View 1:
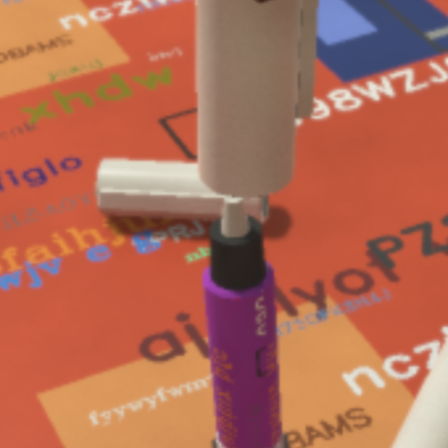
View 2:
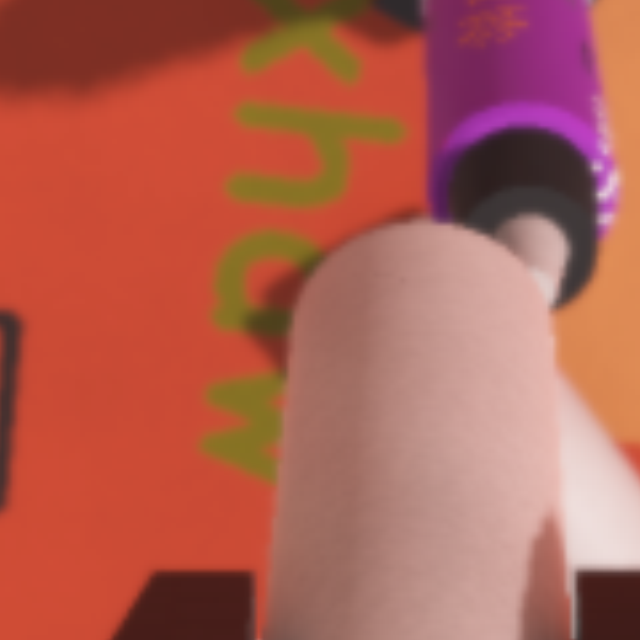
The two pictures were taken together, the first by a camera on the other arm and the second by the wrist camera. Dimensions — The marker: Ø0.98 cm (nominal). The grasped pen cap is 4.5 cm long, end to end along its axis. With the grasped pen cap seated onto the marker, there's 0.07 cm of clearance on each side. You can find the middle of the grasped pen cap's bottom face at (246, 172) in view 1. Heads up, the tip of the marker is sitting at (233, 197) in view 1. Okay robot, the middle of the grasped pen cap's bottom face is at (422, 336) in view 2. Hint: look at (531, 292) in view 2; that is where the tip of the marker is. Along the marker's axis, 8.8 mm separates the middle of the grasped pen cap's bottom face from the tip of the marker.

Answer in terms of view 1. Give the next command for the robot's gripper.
Swing the grasped pen cap's back end 4 degrees to the left, pivoting on its leading end. Shift the grasped pen cap 2.3 mm to the left and 6.3 mm further from the camera. Then slide it straight on.
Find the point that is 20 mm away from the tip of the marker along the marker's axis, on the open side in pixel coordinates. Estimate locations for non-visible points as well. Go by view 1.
(225, 89)
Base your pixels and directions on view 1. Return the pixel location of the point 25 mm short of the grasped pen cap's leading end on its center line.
(248, 22)
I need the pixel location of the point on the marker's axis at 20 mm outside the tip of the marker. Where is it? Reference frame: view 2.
(545, 440)
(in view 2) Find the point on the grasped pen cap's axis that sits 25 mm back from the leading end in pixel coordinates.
(418, 573)
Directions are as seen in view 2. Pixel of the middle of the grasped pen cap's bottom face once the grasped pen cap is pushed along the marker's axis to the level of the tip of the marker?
(421, 275)
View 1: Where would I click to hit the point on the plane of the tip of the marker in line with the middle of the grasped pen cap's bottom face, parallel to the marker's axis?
(249, 219)
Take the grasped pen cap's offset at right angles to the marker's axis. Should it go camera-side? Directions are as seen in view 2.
No.
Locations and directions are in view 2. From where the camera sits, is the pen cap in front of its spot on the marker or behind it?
in front
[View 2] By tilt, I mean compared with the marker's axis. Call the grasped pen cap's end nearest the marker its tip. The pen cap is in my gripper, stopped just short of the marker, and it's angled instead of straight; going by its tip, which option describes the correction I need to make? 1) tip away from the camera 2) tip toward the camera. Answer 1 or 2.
1
